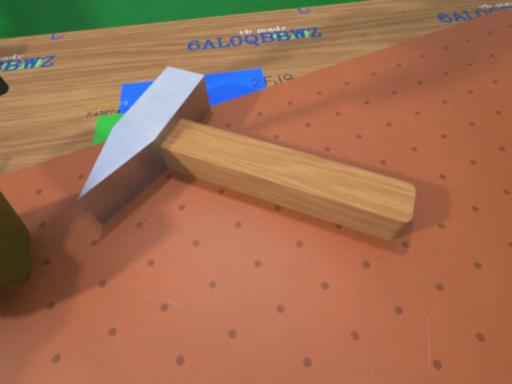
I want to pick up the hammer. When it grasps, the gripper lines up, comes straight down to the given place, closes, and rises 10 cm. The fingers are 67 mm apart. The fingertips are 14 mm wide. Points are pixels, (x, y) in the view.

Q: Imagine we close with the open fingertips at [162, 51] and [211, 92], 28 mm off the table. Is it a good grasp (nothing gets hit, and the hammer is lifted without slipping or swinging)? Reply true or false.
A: false
